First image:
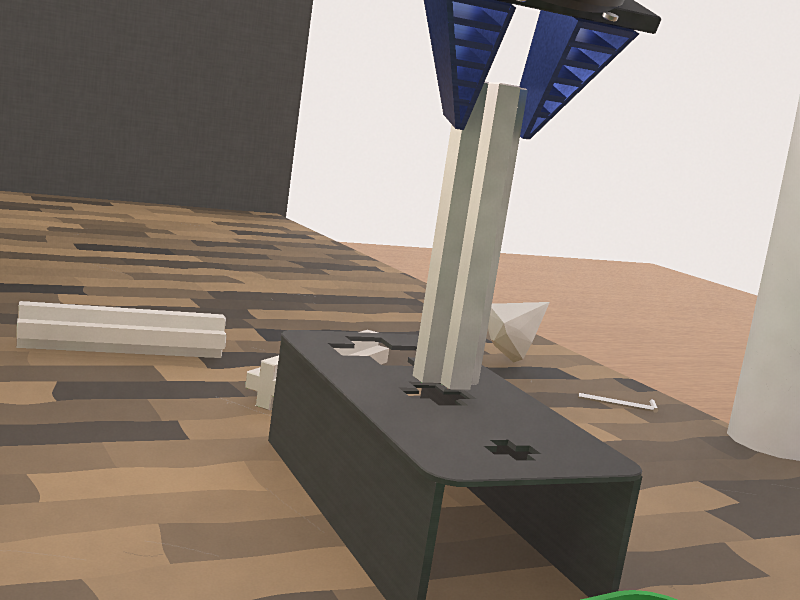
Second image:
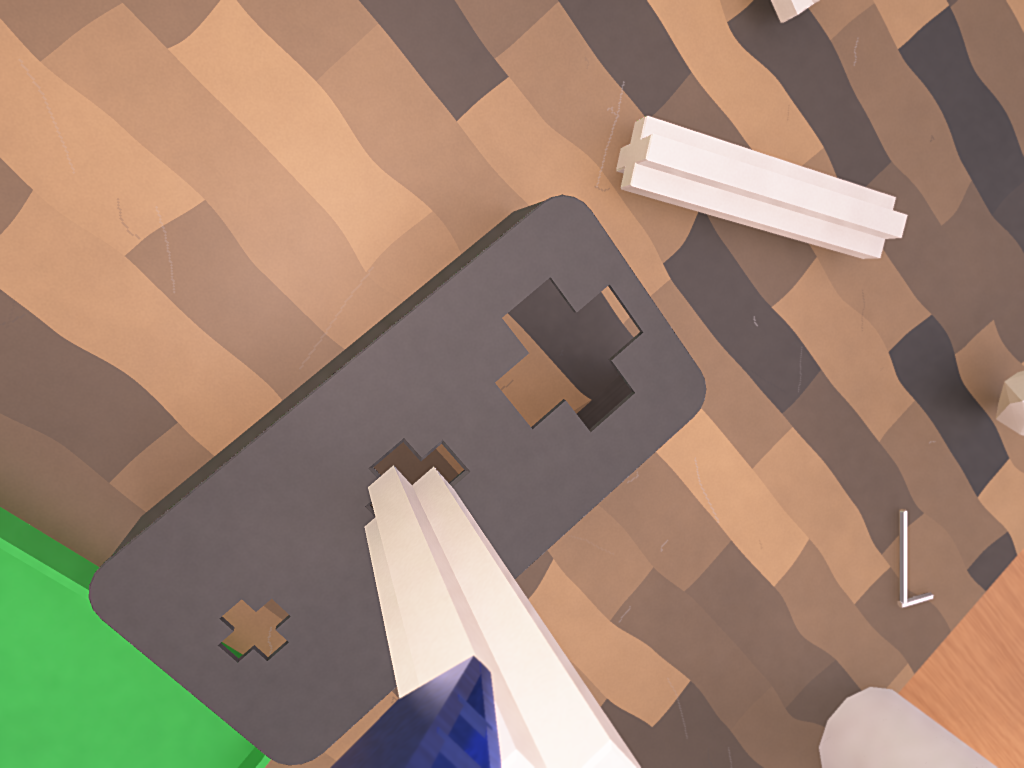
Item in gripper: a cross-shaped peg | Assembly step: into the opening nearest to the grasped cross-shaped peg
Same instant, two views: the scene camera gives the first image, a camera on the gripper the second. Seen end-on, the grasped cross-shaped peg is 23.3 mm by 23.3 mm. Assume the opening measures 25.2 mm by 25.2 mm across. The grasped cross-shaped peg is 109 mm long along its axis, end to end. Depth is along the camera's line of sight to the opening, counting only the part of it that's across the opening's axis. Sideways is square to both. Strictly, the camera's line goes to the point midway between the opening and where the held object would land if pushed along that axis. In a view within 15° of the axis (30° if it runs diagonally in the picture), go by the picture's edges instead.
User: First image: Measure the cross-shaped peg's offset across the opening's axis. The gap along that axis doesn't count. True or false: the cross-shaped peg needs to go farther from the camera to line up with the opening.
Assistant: True
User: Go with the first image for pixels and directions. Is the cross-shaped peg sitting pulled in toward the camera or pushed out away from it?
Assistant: Pulled in toward the camera, 3.7 mm.
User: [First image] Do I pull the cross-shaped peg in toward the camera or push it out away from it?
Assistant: Push it out away from the camera, 3.7 mm.
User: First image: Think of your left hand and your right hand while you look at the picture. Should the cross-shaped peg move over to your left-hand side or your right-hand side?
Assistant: It should move over to the left-hand side.
